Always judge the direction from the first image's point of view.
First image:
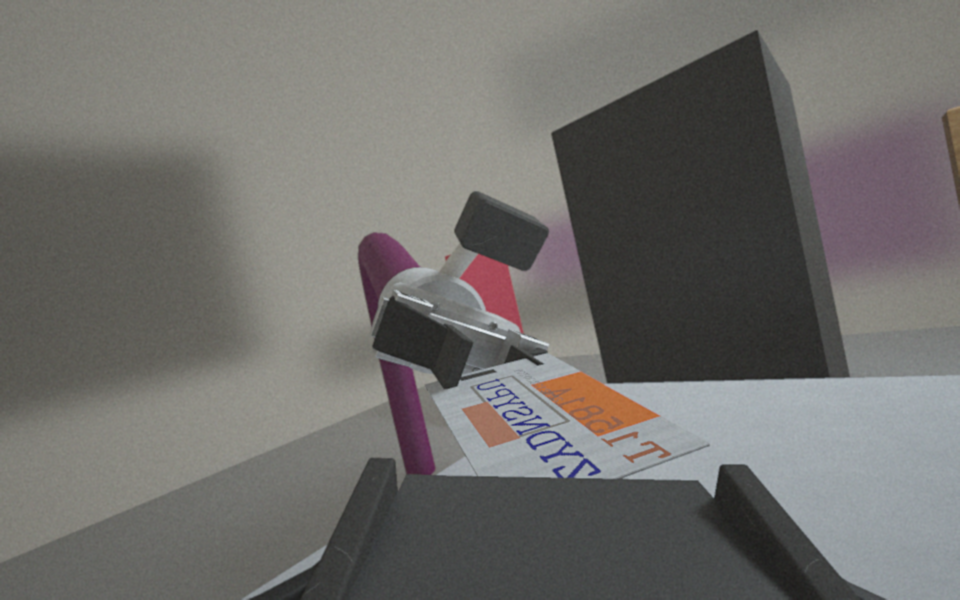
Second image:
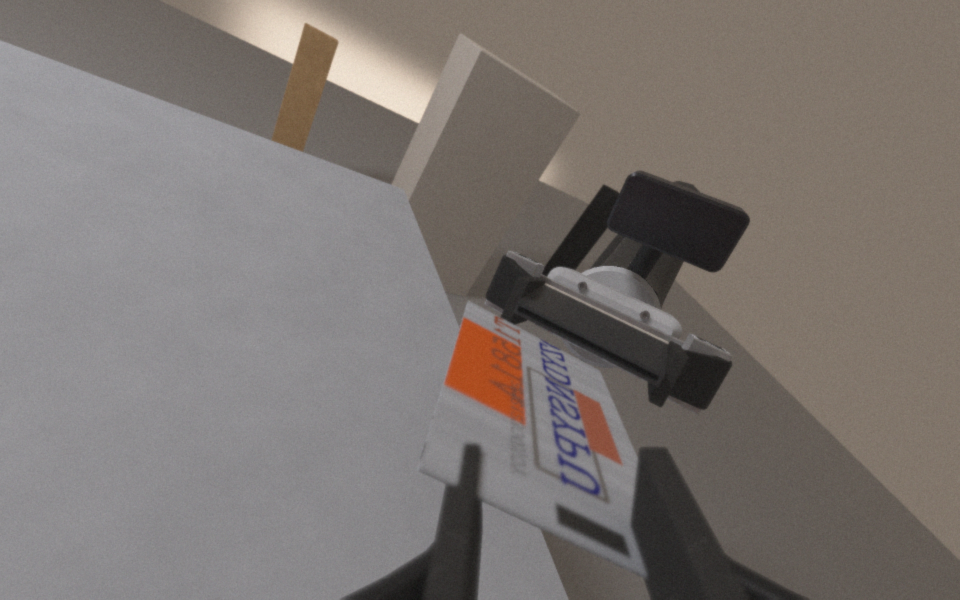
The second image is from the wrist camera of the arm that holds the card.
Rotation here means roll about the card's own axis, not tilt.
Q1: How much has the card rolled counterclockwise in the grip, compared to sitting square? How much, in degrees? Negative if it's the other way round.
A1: 29
